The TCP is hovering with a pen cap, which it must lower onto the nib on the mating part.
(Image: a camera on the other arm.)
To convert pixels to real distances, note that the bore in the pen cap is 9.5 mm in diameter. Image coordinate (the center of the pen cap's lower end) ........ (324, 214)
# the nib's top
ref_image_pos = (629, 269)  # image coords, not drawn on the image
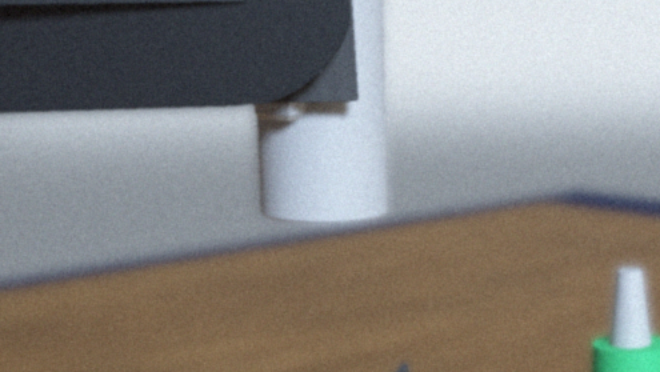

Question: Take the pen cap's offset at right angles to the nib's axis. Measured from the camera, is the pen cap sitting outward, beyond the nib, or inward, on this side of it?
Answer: Inward
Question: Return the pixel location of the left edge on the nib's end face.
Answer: (616, 270)
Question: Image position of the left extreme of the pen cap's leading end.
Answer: (260, 213)
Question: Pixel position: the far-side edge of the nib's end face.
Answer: (627, 267)
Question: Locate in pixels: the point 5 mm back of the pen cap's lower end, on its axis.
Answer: (323, 159)
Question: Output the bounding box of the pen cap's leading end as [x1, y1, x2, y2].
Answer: [260, 204, 388, 224]
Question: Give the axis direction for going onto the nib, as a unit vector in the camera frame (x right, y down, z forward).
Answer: [0.01, 0.97, 0.24]
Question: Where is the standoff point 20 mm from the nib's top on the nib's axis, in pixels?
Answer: (627, 74)
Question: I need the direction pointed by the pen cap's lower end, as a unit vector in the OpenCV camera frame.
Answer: [-0.03, 0.97, 0.24]
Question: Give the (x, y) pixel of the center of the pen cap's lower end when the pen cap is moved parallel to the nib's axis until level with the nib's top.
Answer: (331, 304)
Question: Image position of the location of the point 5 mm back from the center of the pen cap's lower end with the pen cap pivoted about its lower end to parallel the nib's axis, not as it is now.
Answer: (320, 159)
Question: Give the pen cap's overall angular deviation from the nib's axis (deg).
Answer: 2
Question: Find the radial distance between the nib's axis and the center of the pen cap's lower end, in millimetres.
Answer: 31.3
